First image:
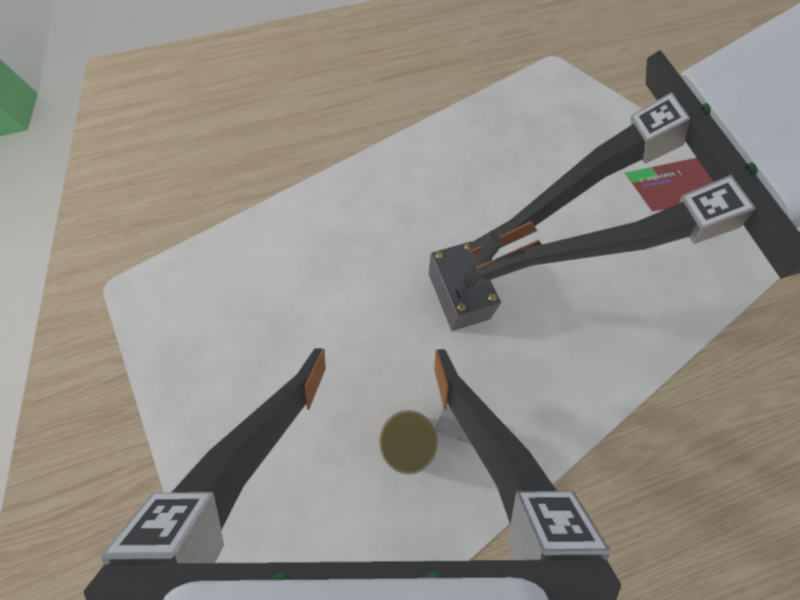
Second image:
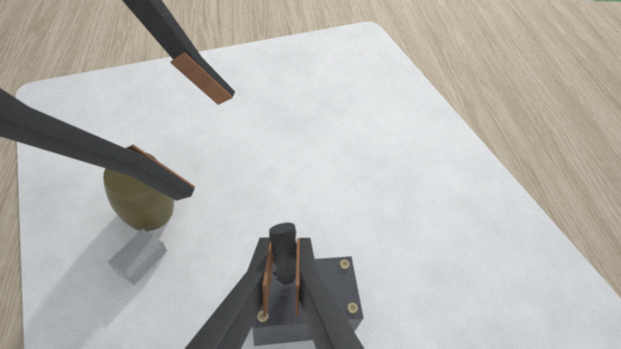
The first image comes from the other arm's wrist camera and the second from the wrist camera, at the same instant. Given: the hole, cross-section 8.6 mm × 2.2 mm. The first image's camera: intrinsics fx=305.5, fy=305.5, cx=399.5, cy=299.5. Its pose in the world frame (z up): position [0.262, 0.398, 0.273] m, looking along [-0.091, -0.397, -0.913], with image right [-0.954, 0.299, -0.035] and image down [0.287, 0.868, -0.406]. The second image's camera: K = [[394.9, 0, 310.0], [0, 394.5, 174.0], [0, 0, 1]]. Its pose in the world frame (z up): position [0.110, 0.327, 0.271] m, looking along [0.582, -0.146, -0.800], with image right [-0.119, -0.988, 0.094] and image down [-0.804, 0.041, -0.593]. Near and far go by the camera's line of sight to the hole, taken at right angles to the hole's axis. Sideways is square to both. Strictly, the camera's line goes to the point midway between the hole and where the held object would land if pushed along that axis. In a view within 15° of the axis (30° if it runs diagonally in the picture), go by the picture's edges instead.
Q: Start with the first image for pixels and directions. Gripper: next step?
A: Swing the gripped piece's back end 5.1° to the left and 2.3° away from the viewer, pivoting on its leading end. Twist it 7.8° clockwise, as seen from its back end. Shift the gripped piece 3.5 mm to the left and 7.0 mm toward the viewer. Then guide it straight in.
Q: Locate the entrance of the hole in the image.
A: x=458, y=293
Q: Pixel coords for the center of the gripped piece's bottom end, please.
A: x=466, y=285
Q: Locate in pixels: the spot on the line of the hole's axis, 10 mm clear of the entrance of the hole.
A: x=460, y=288
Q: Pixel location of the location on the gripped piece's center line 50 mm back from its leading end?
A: x=485, y=254
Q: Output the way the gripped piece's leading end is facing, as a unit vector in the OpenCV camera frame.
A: [-0.03, 0.34, 0.94]
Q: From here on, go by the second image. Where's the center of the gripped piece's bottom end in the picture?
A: x=288, y=283
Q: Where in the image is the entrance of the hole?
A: x=281, y=273
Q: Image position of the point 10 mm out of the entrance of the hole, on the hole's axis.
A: x=281, y=266
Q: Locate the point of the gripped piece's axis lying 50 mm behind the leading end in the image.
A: x=284, y=246
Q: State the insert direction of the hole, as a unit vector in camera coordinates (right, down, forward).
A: [-0.09, 0.59, 0.80]
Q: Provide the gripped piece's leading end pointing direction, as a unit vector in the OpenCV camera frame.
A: [-0.01, 0.55, 0.83]
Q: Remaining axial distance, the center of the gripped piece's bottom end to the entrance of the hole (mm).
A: 3.2 mm
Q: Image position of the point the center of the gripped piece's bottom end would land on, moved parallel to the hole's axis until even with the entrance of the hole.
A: x=287, y=285
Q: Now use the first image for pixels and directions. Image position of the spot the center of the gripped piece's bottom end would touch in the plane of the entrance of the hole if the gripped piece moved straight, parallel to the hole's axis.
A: x=465, y=287
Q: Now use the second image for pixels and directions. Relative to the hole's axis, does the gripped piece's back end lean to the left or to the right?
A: left
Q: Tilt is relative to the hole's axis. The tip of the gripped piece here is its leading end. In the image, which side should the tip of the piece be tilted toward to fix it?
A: Left
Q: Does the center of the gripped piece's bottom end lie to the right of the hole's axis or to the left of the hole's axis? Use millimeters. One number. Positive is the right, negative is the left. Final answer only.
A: 4.5
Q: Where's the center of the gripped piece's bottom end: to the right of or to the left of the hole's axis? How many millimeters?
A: right, 4.5 mm
